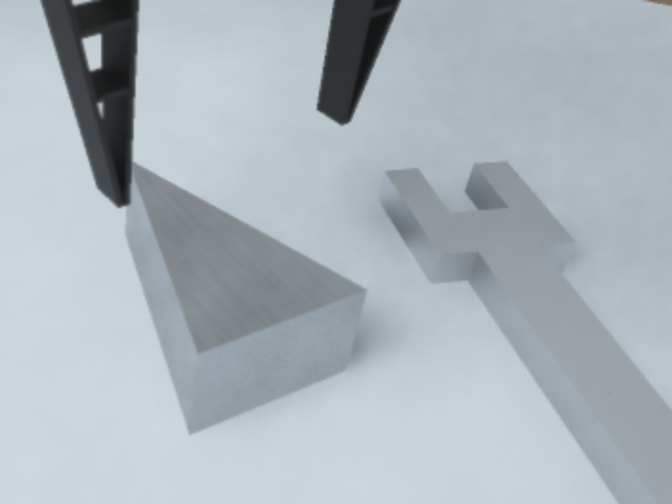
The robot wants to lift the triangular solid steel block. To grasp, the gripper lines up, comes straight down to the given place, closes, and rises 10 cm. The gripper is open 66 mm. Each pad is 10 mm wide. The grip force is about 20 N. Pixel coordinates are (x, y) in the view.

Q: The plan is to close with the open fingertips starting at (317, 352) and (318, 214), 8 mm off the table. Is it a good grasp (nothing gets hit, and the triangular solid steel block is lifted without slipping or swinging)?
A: No.
